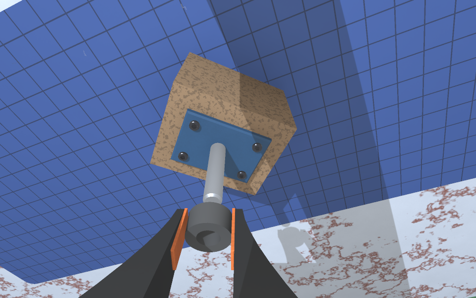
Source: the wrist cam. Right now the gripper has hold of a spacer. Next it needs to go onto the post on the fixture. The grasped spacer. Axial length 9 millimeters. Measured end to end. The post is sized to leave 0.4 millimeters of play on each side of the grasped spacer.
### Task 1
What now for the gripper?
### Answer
It's lined up and straight, so slide it straight on.

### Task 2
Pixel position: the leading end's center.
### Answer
(210, 216)

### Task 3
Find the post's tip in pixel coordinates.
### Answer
(212, 201)

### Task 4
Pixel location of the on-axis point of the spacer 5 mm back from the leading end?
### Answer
(209, 227)

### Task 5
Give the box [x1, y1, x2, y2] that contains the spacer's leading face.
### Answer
[189, 201, 232, 230]

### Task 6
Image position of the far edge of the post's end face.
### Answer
(211, 207)

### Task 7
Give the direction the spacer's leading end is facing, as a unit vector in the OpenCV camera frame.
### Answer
[0.00, -0.58, 0.82]

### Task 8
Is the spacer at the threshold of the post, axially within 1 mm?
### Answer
no

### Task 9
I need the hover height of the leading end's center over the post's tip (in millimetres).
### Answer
7 mm

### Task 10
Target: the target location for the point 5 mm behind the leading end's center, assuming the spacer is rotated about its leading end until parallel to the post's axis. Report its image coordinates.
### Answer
(209, 227)

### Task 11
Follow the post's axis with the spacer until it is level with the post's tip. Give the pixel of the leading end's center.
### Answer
(212, 202)

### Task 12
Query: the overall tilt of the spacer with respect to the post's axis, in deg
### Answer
0°
